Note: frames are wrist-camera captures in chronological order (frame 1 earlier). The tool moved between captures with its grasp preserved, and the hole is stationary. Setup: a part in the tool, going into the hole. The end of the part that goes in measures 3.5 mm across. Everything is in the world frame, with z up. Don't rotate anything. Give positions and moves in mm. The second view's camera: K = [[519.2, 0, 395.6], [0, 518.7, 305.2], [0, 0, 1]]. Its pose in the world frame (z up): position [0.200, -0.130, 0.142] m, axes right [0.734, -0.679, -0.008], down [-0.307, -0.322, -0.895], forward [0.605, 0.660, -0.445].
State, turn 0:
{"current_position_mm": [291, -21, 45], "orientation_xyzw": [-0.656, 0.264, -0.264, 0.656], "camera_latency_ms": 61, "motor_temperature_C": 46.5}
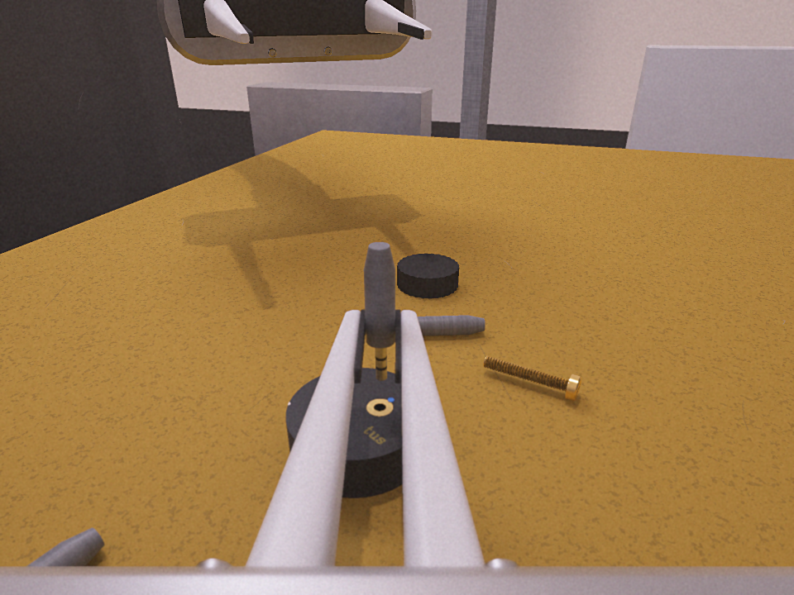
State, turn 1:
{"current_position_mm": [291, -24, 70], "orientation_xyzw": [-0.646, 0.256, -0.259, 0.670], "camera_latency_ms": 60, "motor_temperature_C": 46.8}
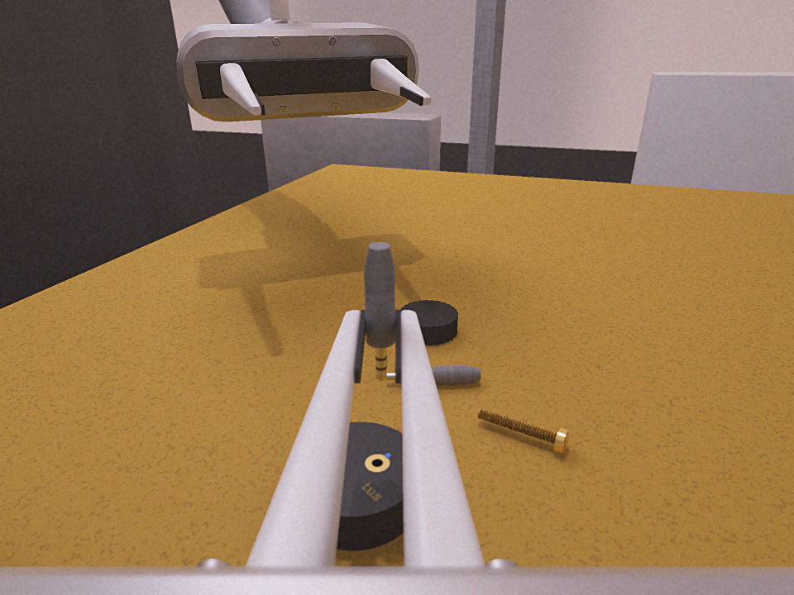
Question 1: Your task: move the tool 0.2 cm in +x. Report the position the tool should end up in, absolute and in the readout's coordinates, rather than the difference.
[293, -24, 70]

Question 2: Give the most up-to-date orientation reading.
[-0.646, 0.256, -0.259, 0.670]
